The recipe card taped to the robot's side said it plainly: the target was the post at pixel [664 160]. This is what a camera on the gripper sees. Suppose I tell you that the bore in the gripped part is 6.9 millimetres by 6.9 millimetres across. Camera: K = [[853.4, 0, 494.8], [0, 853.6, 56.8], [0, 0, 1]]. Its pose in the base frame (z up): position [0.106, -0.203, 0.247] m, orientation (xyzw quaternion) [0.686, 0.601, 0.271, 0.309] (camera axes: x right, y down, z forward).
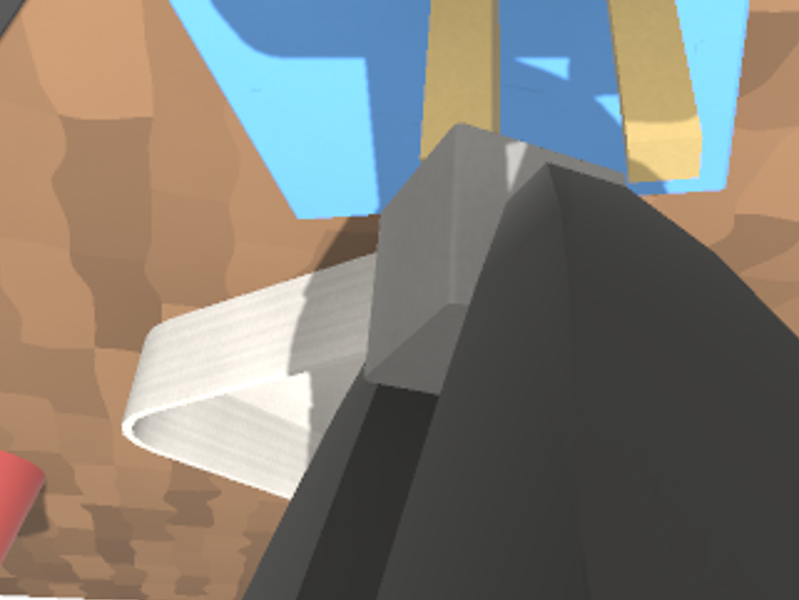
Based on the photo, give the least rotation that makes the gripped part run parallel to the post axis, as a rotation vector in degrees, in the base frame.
[0, -1, 0]
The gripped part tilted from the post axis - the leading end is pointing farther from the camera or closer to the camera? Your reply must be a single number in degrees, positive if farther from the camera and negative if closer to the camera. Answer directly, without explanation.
-1
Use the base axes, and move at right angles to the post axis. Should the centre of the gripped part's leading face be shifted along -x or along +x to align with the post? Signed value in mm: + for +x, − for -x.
1.1
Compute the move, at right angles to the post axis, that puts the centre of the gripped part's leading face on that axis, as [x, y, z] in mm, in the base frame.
[1.1, 14.7, 0.0]
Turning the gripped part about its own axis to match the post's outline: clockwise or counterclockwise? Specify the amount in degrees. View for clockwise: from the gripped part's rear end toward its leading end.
35 degrees counterclockwise
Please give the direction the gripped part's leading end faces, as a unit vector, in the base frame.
[-0.01, 0.00, -1.00]
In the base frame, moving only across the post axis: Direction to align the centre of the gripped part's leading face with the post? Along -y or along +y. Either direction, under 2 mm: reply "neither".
+y
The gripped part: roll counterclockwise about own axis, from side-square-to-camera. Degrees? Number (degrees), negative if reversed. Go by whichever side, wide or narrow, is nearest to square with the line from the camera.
-28
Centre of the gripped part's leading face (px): (499, 193)
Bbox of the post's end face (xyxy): [627, 136, 702, 183]
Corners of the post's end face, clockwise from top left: (627, 142), (702, 136), (699, 178), (628, 183)
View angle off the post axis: 56 degrees
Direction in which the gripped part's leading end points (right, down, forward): [0.00, -0.76, 0.65]
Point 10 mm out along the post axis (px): (680, 262)
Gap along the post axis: 2.8 mm
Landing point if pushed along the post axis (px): (499, 166)
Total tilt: 1 degree
